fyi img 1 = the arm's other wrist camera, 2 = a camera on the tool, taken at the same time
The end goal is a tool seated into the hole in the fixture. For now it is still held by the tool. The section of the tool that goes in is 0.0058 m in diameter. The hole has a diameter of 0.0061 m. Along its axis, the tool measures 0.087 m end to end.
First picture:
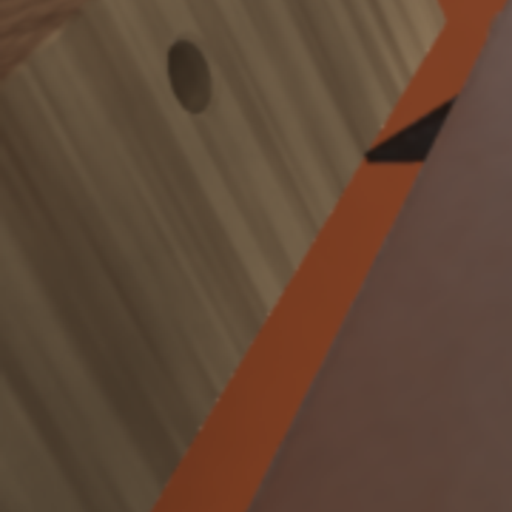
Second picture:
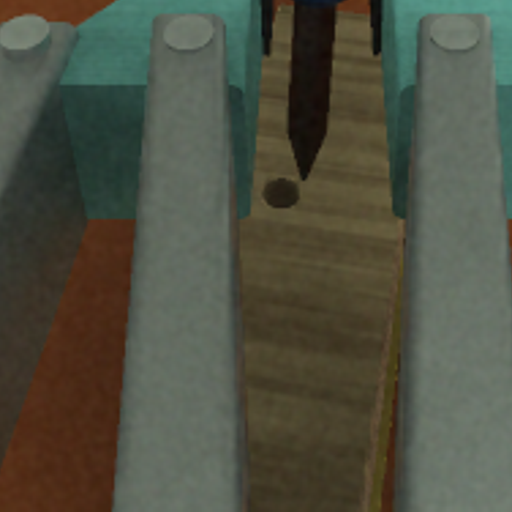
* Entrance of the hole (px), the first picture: [195, 74]
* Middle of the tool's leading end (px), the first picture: [367, 157]
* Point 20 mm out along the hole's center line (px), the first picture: [426, 14]
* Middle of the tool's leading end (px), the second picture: [303, 178]
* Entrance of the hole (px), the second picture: [281, 191]
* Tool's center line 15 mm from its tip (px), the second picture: [309, 92]
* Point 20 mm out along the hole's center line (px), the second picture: [278, 101]
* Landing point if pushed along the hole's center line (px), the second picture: [304, 249]
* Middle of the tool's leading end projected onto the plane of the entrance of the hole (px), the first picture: [172, 206]
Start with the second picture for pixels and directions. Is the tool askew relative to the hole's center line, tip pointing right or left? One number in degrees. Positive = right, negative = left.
-4
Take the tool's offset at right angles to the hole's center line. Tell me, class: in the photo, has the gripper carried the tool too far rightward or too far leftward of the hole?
It has carried it too far rightward.
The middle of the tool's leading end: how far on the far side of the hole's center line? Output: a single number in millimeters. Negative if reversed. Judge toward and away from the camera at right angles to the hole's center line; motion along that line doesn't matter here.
-11.2
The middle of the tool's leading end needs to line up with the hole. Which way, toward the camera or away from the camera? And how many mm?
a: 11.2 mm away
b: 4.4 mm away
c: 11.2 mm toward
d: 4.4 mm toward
a
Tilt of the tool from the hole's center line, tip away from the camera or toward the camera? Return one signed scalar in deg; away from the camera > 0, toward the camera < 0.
-9
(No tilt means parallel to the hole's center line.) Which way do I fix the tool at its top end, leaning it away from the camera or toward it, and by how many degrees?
Toward the camera, 9°
